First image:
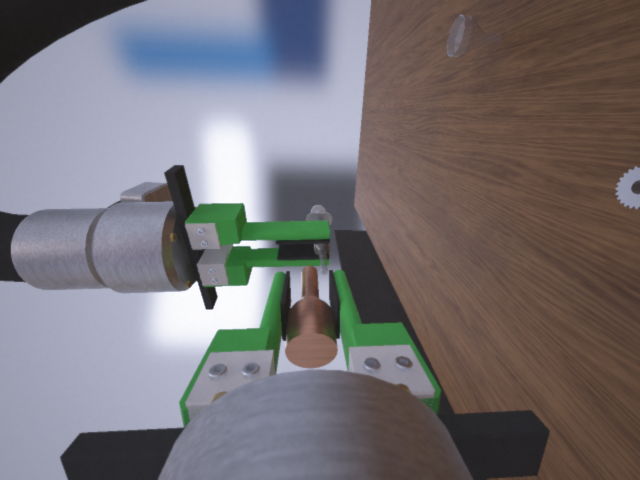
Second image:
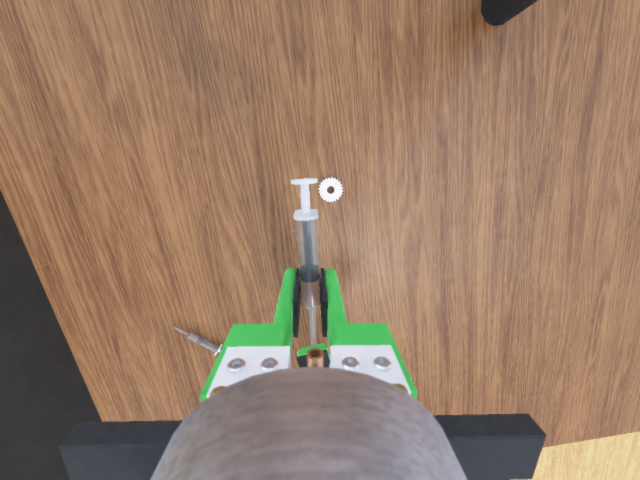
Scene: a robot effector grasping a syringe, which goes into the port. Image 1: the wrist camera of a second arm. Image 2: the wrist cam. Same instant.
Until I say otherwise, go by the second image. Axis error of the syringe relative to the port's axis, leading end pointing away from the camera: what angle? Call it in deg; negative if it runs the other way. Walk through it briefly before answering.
If it were straight, the syringe would be seen about 53° from end-on
It's seen about 53° from end-on
Its rear end leans 53 - 53 = 0°
Answer: 0
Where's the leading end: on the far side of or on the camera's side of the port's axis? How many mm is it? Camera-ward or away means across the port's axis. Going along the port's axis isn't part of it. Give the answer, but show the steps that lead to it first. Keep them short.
The second image: leading end at x=313, y=343, port at x=314, y=353
The first image: leading end at x=324, y=272, port at x=309, y=272
Let g be the gap along the axis, d the offset away from the second image's camera, and s the offset to the right in the second image
s ≈ -0.5 mm
In the second image it looks 5.3 mm out along the axis: 0.78 g + 0.63 d = 5.3
In the first image it looks 8.1 mm across the axis (right is positive): 1.0 d + 0.01 s = 8.1
Solving: g = 0.2 mm, d = 8.1 mm
Answer: Far side, 8.1 mm
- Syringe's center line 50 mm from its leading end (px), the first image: x=320, y=231
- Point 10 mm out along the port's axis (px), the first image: x=309, y=261
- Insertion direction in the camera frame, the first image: [0.05, 0.50, -0.87]
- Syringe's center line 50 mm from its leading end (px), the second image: x=308, y=255
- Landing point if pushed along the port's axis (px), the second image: x=313, y=343
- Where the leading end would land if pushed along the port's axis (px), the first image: x=324, y=272
